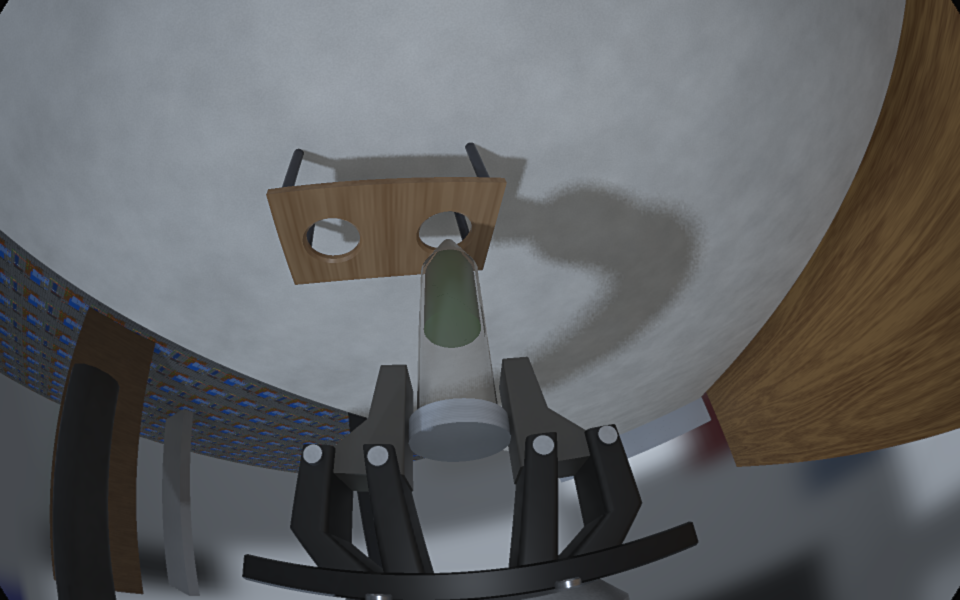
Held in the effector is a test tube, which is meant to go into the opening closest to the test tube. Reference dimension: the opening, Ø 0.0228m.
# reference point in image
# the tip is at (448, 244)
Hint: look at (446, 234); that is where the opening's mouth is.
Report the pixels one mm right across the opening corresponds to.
2.4

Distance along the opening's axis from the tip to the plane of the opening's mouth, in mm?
5 mm

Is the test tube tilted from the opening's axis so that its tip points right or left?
right

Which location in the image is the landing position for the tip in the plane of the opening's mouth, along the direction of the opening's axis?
(446, 236)

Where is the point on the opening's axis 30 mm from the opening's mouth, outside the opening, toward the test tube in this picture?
(460, 290)

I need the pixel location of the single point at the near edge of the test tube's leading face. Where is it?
(447, 238)

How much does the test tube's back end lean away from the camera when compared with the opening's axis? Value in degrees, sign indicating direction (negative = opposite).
-13

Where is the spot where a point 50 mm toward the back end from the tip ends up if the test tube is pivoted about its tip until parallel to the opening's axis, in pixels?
(474, 351)

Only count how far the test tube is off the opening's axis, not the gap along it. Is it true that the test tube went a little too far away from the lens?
Yes

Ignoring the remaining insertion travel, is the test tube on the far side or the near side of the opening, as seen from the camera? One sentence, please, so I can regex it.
It is on the far side.

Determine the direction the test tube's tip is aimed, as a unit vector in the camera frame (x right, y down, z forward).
[-0.10, -0.68, 0.72]

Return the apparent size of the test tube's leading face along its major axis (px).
13 px

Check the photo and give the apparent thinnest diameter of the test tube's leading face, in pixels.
10 px

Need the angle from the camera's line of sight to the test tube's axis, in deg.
34°

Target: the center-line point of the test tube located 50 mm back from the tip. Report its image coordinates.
(452, 336)
